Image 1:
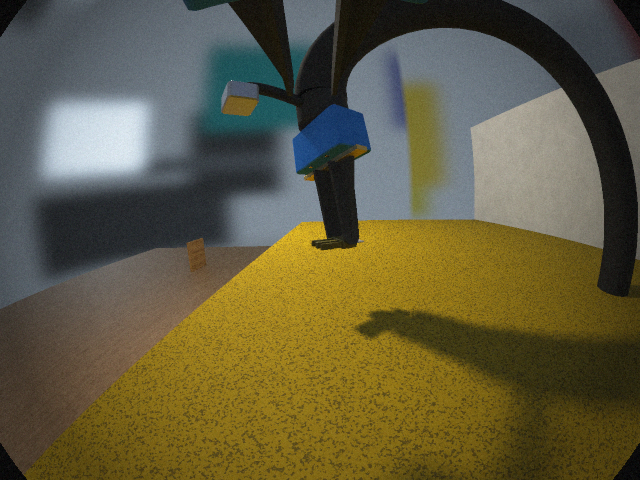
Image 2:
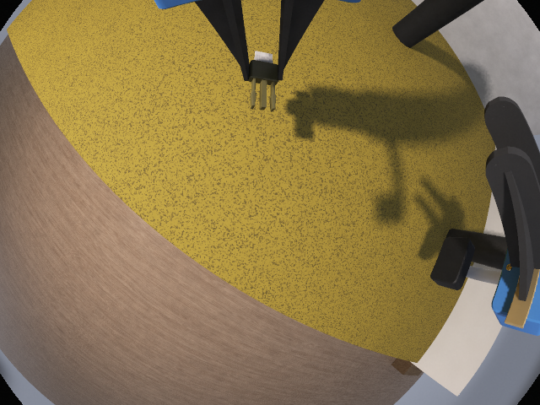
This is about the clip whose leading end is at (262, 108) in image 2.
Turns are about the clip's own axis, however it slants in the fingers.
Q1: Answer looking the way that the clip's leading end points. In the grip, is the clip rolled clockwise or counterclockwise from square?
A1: counterclockwise

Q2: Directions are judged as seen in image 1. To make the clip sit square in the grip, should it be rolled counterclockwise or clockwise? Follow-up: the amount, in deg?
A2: 19 degrees counterclockwise
